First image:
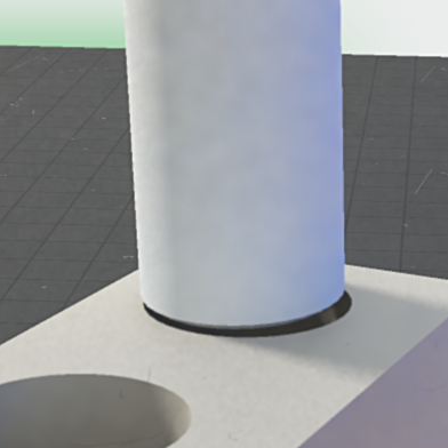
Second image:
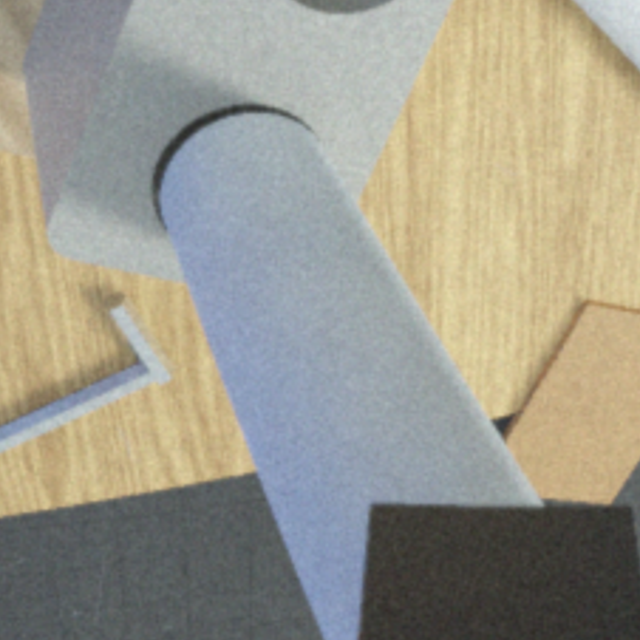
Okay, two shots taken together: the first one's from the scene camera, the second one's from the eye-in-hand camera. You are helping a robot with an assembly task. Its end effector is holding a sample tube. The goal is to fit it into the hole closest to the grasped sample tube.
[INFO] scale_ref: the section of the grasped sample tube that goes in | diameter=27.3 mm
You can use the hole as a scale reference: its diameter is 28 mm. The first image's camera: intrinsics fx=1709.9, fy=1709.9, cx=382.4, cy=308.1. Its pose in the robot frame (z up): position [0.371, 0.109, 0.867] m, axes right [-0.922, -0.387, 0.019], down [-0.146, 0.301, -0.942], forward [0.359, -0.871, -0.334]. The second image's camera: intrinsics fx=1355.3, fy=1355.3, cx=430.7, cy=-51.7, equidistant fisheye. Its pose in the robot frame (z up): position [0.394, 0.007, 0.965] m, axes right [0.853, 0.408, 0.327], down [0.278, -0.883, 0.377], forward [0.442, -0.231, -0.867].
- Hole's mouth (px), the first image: [248, 301]
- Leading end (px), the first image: [243, 295]
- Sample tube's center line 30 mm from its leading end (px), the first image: [235, 76]
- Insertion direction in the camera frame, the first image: [-0.02, 0.94, 0.33]
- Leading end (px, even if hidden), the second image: [245, 188]
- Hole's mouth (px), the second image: [240, 183]
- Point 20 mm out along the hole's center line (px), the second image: [270, 256]
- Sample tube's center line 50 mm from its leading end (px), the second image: [341, 388]
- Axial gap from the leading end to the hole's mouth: 0.6 mm
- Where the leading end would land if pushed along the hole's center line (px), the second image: [244, 186]
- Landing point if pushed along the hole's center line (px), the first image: [243, 299]
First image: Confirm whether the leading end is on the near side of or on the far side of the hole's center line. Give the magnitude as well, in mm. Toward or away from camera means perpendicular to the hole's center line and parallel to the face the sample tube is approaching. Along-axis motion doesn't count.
Far side, 0.7 mm
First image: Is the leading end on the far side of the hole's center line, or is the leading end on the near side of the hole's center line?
Far side
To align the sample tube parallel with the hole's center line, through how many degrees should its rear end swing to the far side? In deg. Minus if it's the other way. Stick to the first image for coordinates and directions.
1
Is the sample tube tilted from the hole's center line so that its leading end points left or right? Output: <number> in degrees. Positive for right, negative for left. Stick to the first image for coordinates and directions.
1
